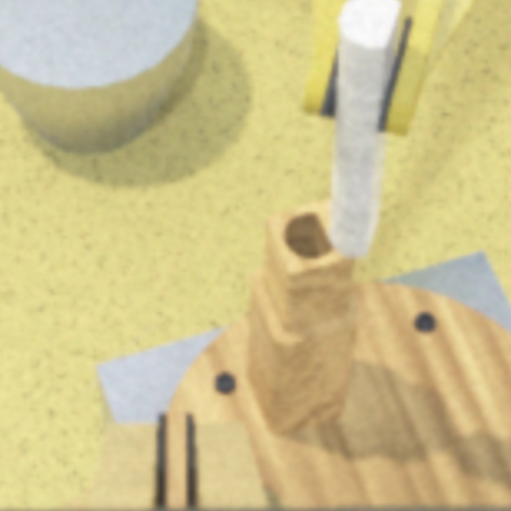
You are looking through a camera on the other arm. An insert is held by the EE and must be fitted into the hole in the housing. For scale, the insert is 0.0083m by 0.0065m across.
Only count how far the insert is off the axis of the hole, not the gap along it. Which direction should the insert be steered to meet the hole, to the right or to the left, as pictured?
It should be steered to the left.
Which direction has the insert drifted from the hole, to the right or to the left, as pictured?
It has drifted to the right.
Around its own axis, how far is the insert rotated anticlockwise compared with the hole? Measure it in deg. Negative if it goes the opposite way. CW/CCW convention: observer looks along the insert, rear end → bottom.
-37
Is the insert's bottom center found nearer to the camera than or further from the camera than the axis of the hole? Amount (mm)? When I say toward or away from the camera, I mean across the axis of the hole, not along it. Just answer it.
Nearer, 3.0 mm
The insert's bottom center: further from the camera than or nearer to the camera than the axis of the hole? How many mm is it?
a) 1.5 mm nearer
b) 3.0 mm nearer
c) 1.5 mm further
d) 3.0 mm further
b
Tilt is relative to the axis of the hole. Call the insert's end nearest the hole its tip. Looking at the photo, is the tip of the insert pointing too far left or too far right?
It's pointing too far right.
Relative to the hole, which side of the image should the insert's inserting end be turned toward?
Left
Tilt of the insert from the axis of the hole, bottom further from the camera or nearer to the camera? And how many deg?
Further, 1 deg
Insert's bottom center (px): (356, 234)
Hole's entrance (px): (310, 235)
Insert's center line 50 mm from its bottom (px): (373, 26)
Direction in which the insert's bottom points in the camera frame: [0.06, 0.49, 0.87]
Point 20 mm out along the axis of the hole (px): (318, 162)
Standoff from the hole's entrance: 6.8 mm
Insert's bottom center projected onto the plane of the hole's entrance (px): (353, 257)
